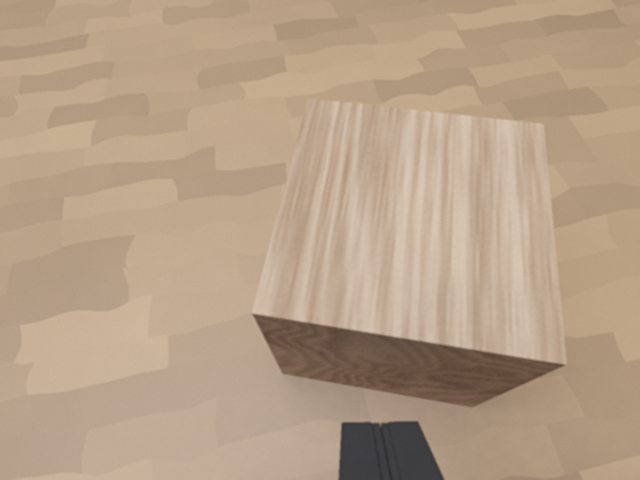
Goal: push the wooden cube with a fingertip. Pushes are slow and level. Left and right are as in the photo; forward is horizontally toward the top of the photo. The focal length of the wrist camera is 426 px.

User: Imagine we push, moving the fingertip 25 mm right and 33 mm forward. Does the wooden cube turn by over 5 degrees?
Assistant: Yes.
